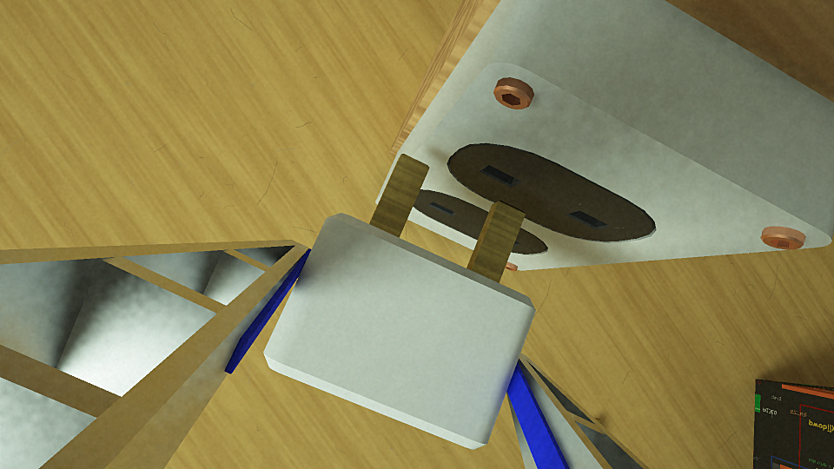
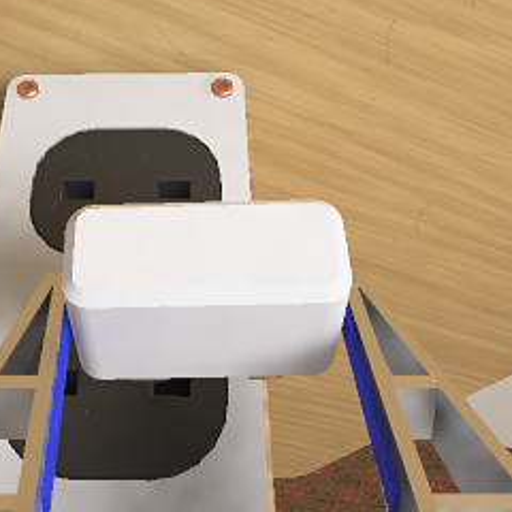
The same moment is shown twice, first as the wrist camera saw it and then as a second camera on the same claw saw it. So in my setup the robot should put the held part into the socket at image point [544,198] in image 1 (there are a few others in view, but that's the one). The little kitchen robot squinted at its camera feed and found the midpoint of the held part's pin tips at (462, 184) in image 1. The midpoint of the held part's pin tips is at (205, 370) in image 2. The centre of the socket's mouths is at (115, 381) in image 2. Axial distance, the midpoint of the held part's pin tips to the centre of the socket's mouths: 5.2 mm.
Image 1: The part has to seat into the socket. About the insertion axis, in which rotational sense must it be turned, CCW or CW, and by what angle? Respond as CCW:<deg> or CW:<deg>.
CW:2

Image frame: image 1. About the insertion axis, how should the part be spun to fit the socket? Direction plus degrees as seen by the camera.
CW 2°

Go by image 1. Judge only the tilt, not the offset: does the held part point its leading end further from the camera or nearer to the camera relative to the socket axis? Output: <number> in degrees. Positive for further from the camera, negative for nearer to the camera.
0

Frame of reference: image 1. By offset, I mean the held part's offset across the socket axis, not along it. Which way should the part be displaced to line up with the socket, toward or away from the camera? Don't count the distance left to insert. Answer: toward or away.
away

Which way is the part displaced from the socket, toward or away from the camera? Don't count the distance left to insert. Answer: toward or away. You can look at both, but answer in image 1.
toward
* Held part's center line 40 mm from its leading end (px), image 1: (385, 370)
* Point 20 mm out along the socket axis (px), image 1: (512, 285)
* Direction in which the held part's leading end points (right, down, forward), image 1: [0.39, -0.90, 0.19]
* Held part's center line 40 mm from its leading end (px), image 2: (204, 266)
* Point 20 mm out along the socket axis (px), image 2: (106, 336)
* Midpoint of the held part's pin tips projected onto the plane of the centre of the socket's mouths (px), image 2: (206, 381)
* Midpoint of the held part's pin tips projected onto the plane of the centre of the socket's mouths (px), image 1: (471, 162)
